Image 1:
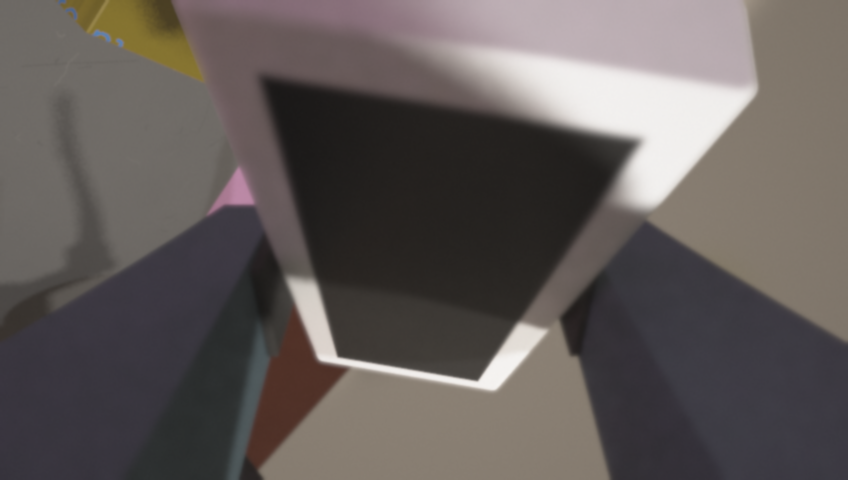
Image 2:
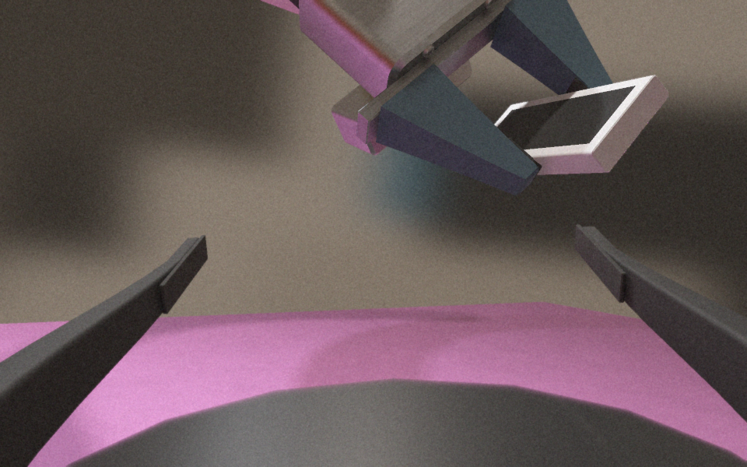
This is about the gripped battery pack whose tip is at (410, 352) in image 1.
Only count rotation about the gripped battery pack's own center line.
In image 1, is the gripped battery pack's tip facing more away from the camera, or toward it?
Away
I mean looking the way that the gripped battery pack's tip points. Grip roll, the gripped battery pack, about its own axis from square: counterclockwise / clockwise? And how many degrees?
Clockwise, 9 degrees
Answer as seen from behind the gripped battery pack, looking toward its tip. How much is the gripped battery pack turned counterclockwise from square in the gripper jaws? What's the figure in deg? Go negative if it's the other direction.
-9
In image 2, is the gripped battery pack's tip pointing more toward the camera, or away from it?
Toward
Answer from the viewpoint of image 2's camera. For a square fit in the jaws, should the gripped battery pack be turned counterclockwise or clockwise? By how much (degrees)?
Clockwise, 9 degrees
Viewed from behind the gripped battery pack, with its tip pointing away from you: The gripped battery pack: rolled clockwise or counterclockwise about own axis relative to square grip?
Clockwise
